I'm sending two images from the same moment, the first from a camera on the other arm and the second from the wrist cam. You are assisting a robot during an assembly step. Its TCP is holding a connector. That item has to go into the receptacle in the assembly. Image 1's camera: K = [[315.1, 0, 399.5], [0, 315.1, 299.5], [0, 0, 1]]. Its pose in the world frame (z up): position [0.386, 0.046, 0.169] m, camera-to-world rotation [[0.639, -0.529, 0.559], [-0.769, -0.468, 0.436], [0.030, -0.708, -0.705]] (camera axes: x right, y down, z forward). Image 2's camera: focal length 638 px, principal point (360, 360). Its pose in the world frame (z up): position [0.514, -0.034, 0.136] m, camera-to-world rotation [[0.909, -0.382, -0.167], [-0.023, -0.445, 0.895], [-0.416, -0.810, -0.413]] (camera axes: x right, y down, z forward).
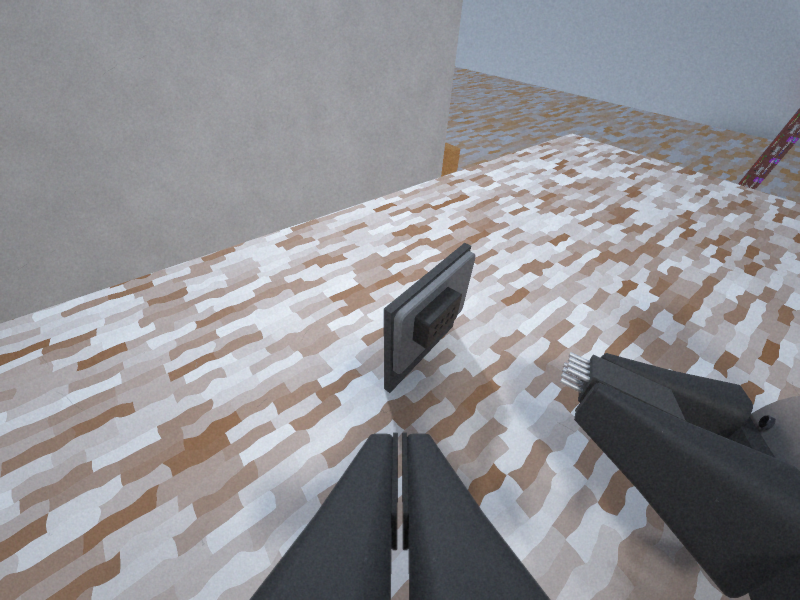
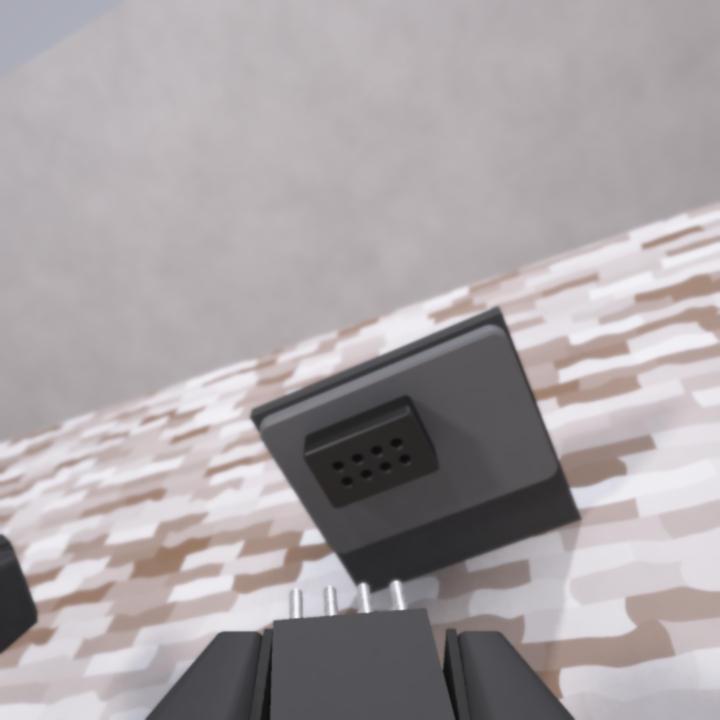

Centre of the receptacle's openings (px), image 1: (444, 321)
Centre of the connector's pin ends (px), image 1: (565, 366)
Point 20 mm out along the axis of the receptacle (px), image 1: (479, 342)
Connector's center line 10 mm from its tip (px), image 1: (592, 379)
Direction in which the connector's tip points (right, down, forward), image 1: [-0.82, -0.41, 0.39]
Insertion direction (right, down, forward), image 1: [-0.77, -0.47, 0.44]
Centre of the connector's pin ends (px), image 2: (346, 602)
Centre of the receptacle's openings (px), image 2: (371, 463)
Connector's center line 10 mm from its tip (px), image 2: (352, 656)
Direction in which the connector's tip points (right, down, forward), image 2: [-0.10, -0.40, 0.91]
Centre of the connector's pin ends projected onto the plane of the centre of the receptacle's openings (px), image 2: (345, 416)
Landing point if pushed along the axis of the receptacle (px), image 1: (448, 300)
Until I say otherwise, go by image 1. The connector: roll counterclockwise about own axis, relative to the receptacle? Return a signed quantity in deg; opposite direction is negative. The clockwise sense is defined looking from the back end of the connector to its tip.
-25
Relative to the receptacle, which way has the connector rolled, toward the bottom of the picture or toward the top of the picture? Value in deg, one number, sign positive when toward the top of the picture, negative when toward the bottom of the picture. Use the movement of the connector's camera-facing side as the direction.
25
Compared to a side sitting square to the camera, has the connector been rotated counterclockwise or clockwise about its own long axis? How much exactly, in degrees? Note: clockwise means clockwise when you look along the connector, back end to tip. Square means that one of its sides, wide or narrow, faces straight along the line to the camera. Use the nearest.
Counterclockwise, 23°
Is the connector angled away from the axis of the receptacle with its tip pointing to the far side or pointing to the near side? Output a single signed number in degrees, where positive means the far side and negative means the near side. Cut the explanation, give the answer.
-3
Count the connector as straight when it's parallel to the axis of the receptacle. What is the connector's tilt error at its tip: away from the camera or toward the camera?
The tip is off by 3° toward the camera.
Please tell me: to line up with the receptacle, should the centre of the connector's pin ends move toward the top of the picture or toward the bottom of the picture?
Down
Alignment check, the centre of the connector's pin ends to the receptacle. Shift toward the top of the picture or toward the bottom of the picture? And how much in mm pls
Down, 9.5 mm
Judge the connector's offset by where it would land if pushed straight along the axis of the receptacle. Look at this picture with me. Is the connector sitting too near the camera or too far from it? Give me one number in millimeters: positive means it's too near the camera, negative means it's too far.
+11.0 mm
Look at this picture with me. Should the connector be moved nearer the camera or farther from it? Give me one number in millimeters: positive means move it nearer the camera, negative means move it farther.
-11.0 mm
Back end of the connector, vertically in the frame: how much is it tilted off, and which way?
4°, up
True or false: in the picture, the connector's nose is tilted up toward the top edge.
False
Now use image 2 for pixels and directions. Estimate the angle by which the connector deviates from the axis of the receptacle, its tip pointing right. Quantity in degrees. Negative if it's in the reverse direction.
-5
